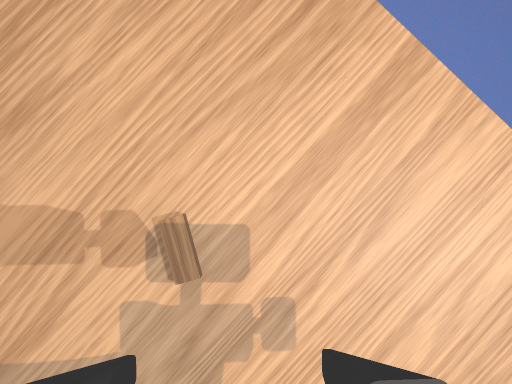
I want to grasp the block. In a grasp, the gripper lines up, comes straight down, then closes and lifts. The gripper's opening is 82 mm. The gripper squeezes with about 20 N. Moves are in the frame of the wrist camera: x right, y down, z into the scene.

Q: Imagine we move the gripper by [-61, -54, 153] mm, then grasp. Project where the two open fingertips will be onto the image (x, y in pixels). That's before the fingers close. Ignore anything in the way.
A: [133, 217] and [222, 215]

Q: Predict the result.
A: It's held firmly, and lifts cleanly.

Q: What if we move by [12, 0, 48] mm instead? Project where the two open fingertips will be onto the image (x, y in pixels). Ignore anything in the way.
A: [187, 322] and [325, 318]
